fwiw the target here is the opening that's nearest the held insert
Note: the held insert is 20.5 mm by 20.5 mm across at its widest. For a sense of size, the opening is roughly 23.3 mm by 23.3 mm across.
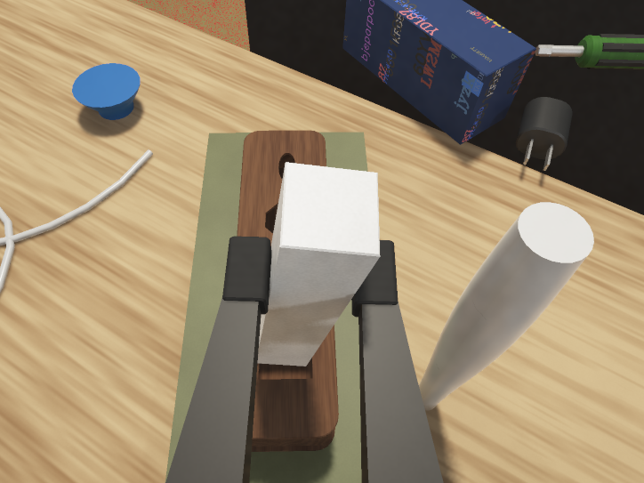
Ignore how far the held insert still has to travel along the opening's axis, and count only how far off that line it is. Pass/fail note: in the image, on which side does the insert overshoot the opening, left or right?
Left

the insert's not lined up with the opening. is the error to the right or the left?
to the left

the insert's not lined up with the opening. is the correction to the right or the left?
to the right

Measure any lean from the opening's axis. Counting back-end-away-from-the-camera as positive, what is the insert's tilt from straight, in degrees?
-8 degrees

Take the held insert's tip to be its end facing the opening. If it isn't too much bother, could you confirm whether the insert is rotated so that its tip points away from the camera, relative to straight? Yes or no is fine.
Yes

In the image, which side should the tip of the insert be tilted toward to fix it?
Right

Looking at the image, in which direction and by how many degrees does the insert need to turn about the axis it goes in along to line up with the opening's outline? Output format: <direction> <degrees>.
counterclockwise 2
